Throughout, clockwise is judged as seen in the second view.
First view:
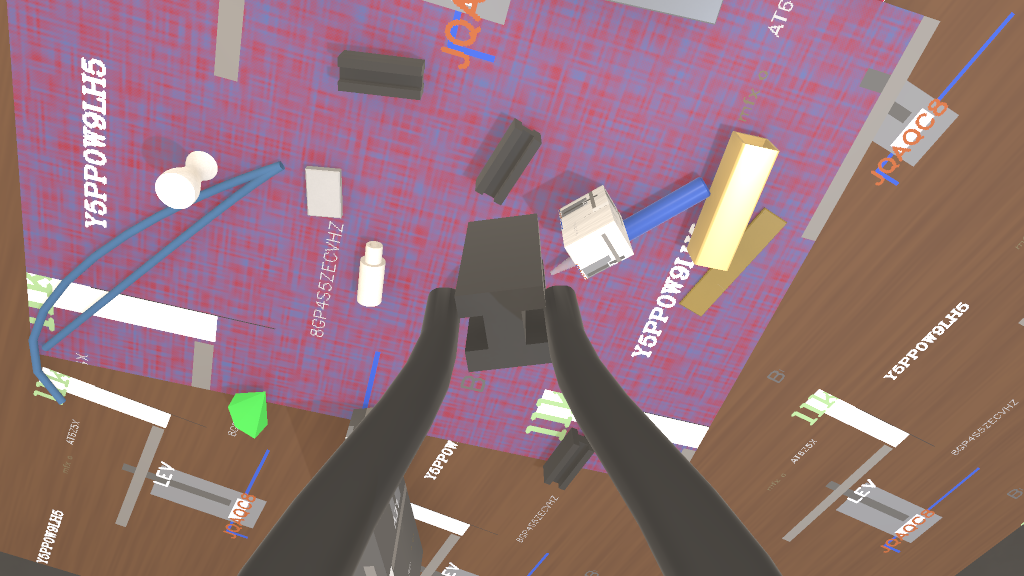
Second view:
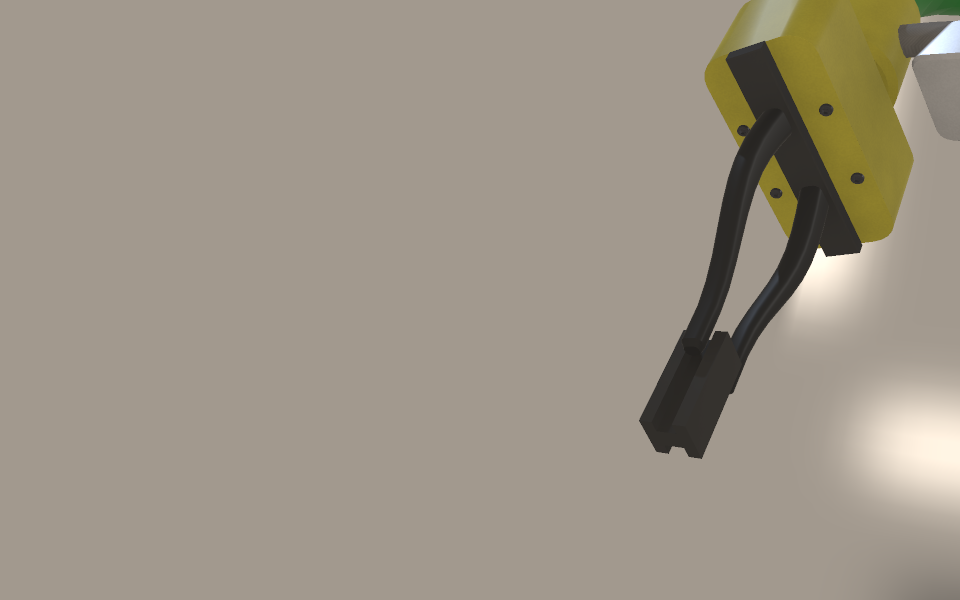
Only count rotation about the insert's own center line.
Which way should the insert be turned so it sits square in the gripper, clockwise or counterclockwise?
counterclockwise
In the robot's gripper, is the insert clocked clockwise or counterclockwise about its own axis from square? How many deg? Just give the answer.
clockwise, 7°
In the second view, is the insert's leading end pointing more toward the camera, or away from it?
toward
